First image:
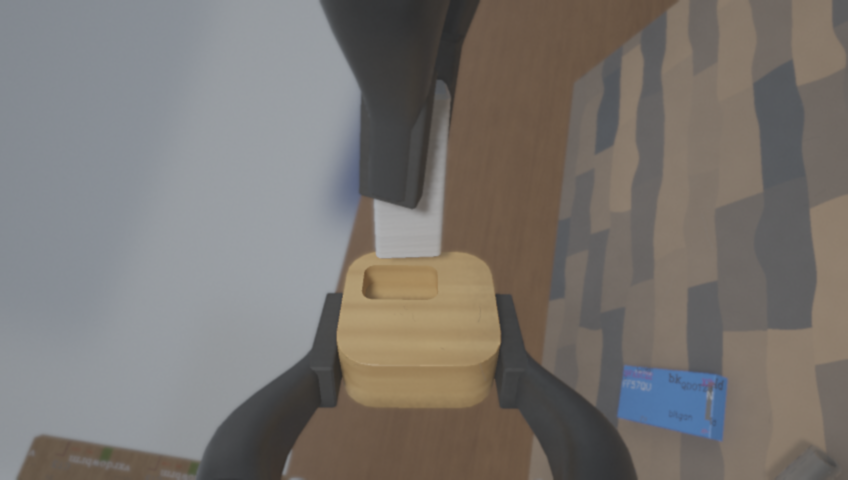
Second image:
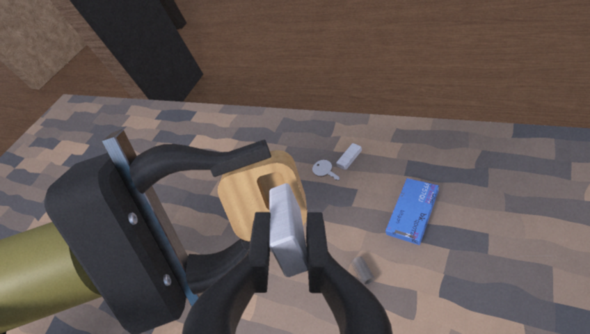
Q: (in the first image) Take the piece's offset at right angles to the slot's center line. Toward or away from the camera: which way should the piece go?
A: Toward the camera
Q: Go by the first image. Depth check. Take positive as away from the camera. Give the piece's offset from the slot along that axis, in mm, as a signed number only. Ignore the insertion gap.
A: +4.6
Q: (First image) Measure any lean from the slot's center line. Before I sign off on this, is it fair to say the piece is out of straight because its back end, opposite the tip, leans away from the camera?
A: Yes
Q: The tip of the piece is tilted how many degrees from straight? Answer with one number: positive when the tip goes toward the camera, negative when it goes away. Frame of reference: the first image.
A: +2°
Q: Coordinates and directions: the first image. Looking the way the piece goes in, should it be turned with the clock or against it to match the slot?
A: With it
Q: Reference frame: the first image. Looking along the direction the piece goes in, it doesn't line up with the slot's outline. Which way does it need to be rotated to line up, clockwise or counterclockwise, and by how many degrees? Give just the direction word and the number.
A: clockwise 5
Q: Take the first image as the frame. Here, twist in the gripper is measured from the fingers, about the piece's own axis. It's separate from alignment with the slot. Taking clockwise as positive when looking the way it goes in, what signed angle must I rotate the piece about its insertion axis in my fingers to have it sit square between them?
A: 22°
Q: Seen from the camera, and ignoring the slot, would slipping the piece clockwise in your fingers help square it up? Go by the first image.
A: Yes
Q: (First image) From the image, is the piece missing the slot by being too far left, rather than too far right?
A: No
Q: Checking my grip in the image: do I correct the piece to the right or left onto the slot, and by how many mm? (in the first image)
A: Left, 2.0 mm
